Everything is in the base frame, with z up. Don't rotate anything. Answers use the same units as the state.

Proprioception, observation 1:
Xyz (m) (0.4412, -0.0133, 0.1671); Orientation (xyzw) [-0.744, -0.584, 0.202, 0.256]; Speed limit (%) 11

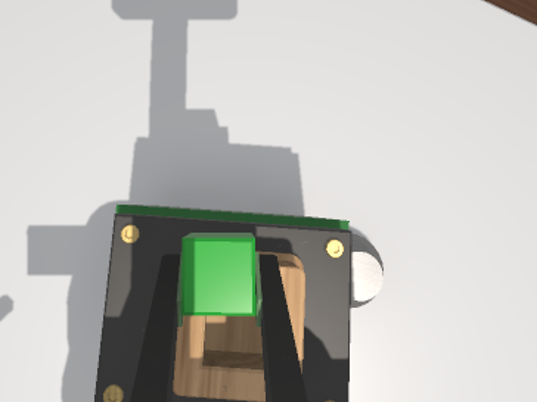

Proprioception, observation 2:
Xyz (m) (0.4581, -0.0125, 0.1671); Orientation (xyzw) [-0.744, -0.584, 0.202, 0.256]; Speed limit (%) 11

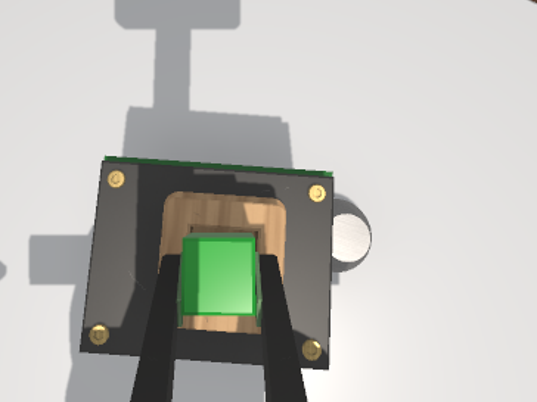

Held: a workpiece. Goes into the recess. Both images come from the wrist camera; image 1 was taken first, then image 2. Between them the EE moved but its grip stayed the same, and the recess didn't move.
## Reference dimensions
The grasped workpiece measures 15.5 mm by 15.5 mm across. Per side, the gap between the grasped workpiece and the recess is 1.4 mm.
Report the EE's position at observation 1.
(0.4412, -0.0133, 0.1671)

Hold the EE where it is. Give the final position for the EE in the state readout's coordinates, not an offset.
(0.4581, -0.0125, 0.1671)
